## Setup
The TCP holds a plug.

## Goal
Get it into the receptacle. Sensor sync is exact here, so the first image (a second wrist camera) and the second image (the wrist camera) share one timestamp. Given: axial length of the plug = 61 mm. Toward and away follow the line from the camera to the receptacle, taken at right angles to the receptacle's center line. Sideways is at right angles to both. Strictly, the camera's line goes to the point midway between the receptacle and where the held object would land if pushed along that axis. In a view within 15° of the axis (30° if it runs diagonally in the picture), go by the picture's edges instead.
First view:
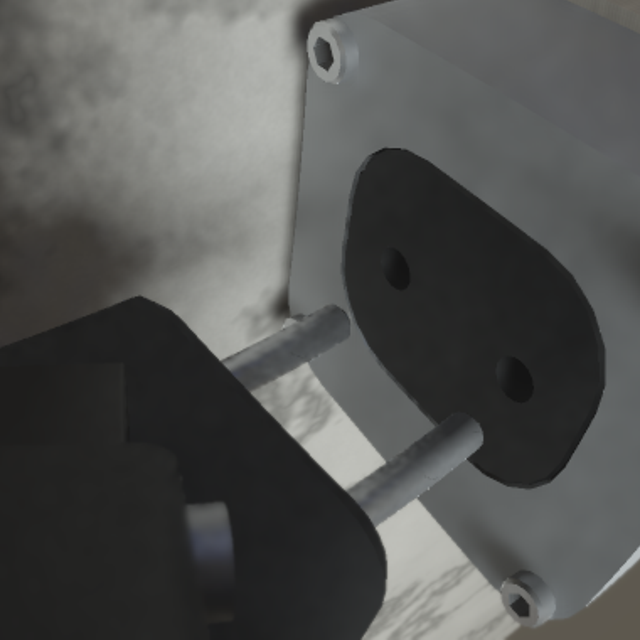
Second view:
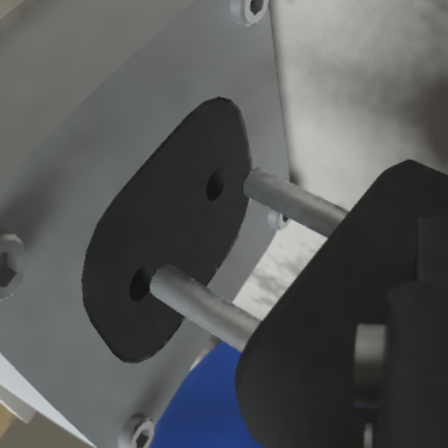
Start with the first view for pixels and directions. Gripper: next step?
Tilt the plug's tail end 5° toward the top of the picture and 5° away from the viewer, pivoting on its tip. Shift the plug 2.2 mm toward the top of the picture and 3.4 mm toward the viewer. Then slide it straight in.
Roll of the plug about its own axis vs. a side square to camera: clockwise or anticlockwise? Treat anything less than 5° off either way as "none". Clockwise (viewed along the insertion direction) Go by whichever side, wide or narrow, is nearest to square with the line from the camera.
anticlockwise
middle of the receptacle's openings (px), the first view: (451, 321)
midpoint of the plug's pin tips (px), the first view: (401, 372)
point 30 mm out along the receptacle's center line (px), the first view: (180, 447)
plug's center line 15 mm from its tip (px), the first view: (284, 446)
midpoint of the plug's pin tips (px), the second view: (206, 227)
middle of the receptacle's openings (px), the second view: (179, 231)
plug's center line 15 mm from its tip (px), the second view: (299, 278)
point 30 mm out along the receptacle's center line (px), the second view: (376, 308)
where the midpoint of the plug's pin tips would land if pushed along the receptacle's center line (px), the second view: (172, 213)
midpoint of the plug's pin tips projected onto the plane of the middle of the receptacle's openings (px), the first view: (444, 349)
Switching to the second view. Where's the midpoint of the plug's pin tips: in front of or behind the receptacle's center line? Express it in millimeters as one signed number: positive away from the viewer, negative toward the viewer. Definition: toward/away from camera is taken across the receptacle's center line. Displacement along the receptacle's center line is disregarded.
-3.6
